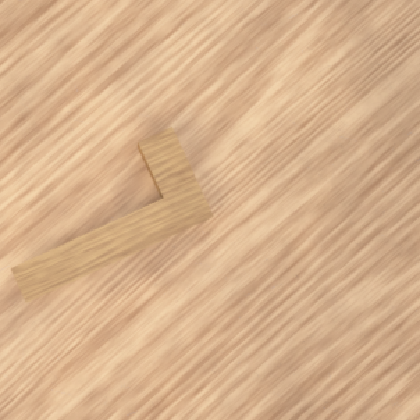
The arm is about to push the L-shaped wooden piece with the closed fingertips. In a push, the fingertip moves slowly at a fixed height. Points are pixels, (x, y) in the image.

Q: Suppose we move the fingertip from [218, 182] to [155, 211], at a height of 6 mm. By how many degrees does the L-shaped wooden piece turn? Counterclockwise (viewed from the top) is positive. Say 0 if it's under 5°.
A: 0

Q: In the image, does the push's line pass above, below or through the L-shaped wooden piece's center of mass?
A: Through it

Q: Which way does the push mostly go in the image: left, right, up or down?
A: left
